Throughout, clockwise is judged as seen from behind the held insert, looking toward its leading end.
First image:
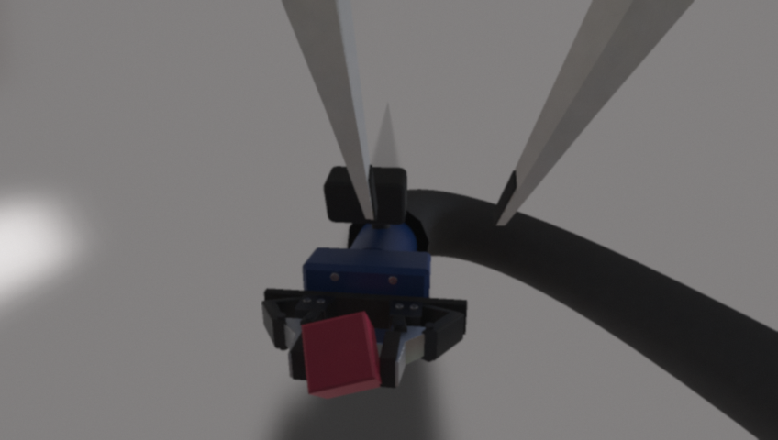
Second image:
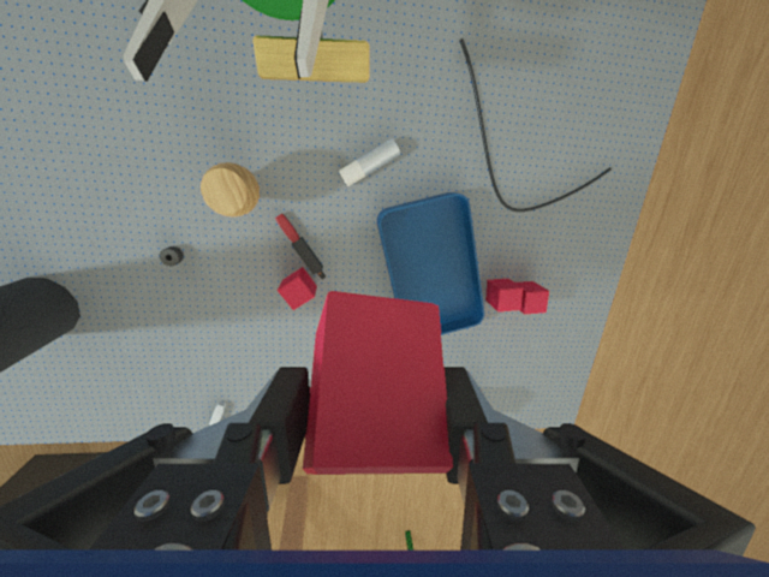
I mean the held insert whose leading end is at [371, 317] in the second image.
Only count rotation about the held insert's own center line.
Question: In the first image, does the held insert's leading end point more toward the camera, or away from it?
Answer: toward
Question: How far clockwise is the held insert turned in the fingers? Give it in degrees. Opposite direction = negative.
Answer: 16
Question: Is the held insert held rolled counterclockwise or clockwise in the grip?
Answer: clockwise
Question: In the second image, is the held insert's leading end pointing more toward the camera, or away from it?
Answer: away
